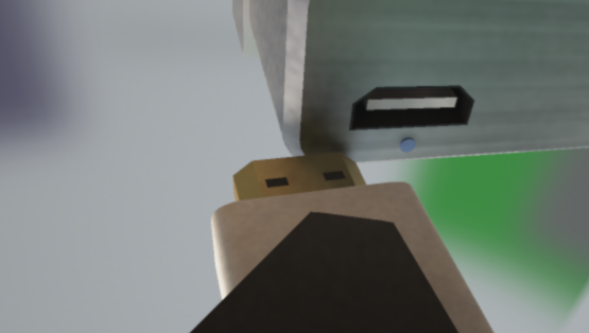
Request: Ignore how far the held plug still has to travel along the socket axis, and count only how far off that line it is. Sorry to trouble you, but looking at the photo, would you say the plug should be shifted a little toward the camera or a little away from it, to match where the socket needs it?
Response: toward
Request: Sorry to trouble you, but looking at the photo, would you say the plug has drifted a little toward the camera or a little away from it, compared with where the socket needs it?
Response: away
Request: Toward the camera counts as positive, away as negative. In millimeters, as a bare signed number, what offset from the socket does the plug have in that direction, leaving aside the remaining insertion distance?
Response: -1
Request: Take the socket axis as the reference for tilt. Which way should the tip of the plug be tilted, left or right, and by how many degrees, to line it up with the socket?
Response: Right, 2 degrees
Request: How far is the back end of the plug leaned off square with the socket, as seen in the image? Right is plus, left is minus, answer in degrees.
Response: 2°
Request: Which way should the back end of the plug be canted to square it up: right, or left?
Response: It should be canted left.
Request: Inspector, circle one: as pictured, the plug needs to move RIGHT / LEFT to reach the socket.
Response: Right
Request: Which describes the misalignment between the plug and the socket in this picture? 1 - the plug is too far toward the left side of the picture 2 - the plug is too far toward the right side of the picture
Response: 1
